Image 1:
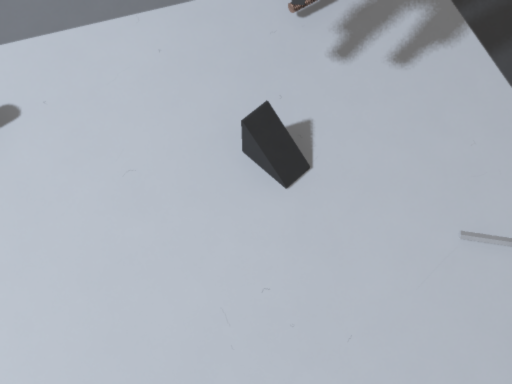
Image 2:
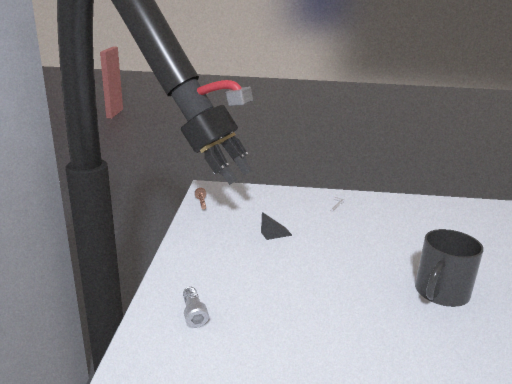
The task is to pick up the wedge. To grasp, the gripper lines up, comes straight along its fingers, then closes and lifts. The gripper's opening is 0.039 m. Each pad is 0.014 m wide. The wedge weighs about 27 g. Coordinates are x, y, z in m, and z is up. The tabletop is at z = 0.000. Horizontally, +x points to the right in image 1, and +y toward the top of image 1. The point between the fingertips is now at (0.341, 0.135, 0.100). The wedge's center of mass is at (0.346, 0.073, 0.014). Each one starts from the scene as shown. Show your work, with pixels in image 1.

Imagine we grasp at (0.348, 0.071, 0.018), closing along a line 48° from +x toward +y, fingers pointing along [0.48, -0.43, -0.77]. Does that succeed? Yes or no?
Open fingertips: (255, 160) and (288, 128)
Their height above the table: 0.018 m
Way in: clear.
The fingers overlap it by 0.032 m from their tips.
Width at the pads: 0.027 m
Once gripped, the pads press on it head-on.
Weight: about 27 g
Center of mass: (269, 144)
The pads can hold that.
Answer: Yes

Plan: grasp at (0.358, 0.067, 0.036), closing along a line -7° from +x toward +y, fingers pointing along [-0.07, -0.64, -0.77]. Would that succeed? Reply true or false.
Open fingertips: (260, 132) and (312, 137)
Their height above the table: 0.036 m
Way in: a finger hits the wedge at (254, 111).
Answer: false

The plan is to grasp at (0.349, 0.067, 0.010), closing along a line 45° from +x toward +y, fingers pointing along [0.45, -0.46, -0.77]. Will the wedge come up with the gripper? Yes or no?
Open fingertips: (256, 169) and (291, 139)
Their height above the table: 0.010 m
Way in: clear.
The fingers overlap it by 0.040 m from their tips.
Width at the pads: 0.027 m
Once gripped, the pads press on it head-on.
Weight: about 27 g
Center of mass: (269, 144)
The pads can hold that.
Answer: Yes

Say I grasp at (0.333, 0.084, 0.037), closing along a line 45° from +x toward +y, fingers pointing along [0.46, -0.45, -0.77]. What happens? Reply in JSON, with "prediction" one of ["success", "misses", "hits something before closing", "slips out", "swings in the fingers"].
Open fingertips: (234, 130) and (271, 100)
Their height above the table: 0.037 m
Way in: clear.
The fingers overlap it by 0.003 m from their tips.
Width at the pads: 0.026 m
Once gripped, the pads press on it head-on.
Weight: about 27 g
Center of mass: (269, 144)
The pads can hold that.
Answer: {"prediction": "success"}

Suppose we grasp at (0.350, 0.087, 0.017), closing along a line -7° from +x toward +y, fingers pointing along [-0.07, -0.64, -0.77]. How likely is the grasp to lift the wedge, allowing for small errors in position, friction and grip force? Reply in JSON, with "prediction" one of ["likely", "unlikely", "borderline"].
Open fingertips: (250, 126) and (299, 130)
Their height above the table: 0.017 m
Way in: clear.
The fingers overlap it by 0.019 m from their tips.
They meet a corner or a slope.
That's too steep for friction to hold.
Answer: {"prediction": "unlikely"}
